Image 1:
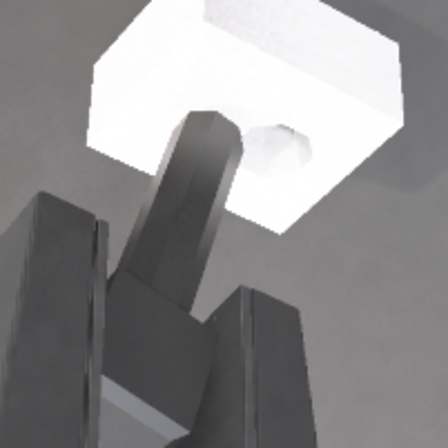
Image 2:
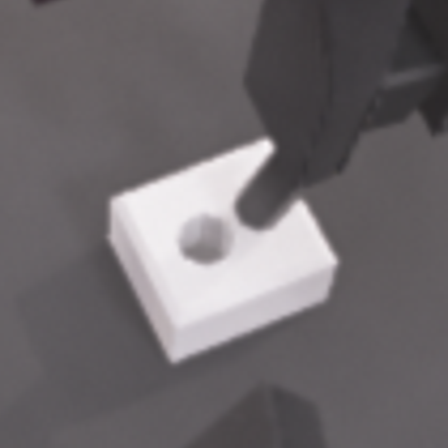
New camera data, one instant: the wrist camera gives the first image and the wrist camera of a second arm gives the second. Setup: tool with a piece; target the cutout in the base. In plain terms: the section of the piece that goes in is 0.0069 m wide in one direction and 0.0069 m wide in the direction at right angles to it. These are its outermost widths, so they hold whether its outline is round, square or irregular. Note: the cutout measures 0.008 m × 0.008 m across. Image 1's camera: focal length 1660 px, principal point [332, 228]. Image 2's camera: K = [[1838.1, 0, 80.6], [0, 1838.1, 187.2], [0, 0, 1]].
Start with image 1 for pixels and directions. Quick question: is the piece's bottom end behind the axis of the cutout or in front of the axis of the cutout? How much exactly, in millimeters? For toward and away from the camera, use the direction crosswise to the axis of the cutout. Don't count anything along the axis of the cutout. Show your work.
Image 1: tip at [208, 139], cutout at [273, 153]
Image 2: tip at [255, 210], cutout at [205, 238]
Let g be the gap along the axis, d the offset away from image 1's camera, and s the offset to the right in image 1
s ≈ -6.6 mm
In image 1 it looks -1.4 mm out along the axis: 0.73 g + 0.68 d + 0.02 s = -1.4
In image 2 it looks 6.4 mm across the axis (right is positive): -0.92 d - 0.39 s = 6.4
Solving: g = 2.1 mm, d = -4.2 mm
Answer: In front, 4.2 mm
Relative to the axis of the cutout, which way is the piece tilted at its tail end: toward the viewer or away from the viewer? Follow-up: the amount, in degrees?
Toward, 14 degrees
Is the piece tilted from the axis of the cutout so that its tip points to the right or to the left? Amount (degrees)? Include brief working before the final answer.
Tip at [208, 139]
30 mm back along its center line: [141, 321]
If it were straight, that would be at [200, 382]
The difference has a component of 57.8 px to the left
At about 11.41 px/mm, that's 57.8 / 11.41 = 5.1 mm
Its tail end leans asin(5.1 / 30) = 10° that way, so its tip points to the right
Answer: Right, 10 degrees
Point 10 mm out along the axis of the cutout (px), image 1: [273, 226]
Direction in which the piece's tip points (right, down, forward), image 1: [0.13, -0.57, 0.81]
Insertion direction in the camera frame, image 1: [-0.02, -0.76, 0.64]
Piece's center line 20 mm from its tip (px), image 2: [313, 141]
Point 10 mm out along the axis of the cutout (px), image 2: [210, 205]
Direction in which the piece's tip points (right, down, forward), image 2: [-0.30, 0.46, 0.83]
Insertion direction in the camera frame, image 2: [-0.01, 0.47, 0.88]
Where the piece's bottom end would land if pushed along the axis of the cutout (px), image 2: [254, 217]
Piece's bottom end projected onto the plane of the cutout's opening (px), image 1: [209, 124]
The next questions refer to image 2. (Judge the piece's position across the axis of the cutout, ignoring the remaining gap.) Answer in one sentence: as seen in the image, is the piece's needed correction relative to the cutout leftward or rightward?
Its needed correction is leftward.
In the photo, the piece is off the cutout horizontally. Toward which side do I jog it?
The left side
